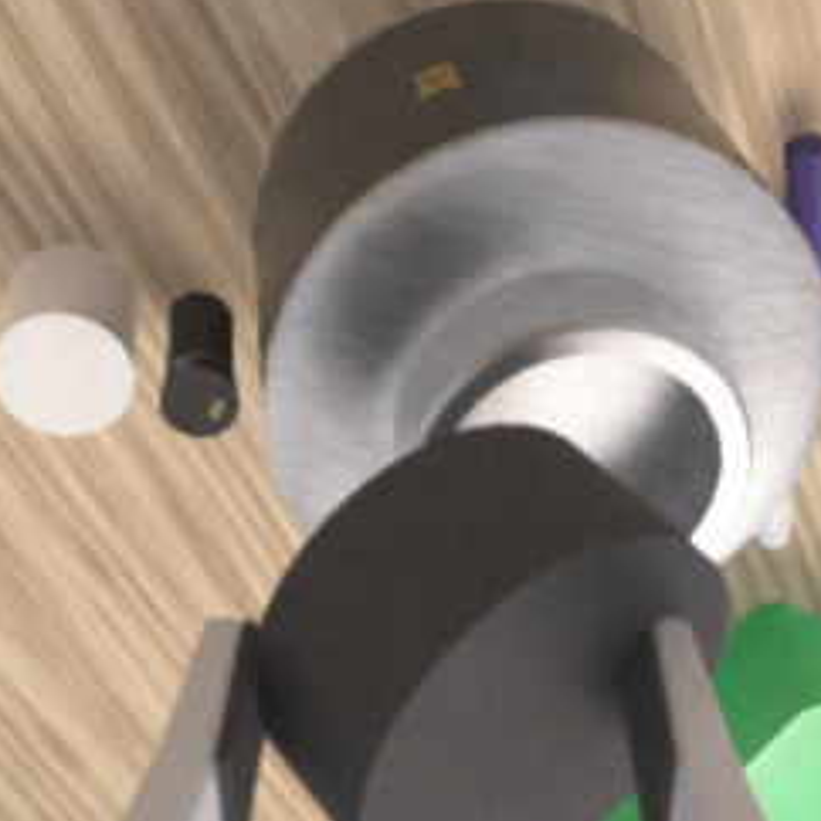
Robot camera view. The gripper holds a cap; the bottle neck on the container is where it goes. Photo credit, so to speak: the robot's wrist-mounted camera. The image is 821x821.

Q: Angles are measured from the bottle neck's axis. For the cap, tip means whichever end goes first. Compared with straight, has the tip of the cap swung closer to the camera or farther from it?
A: closer

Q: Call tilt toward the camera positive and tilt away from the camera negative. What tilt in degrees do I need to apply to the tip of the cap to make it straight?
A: -12.5°

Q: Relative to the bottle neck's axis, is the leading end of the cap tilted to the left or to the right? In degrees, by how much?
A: 25.2° left

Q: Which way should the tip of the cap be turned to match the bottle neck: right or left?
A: Right

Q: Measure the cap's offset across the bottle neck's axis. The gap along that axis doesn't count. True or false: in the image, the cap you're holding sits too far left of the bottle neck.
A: True

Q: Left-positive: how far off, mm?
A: 25 mm
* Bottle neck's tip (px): [581, 484]
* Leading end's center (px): [435, 606]
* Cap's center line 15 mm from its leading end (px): [499, 671]
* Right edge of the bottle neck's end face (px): [746, 437]
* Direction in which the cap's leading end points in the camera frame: [-0.58, -0.57, 0.58]
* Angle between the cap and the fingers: 36.0°
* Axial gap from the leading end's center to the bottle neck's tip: 21 mm
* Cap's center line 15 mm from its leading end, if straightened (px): [449, 677]
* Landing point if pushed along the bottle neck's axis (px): [419, 520]
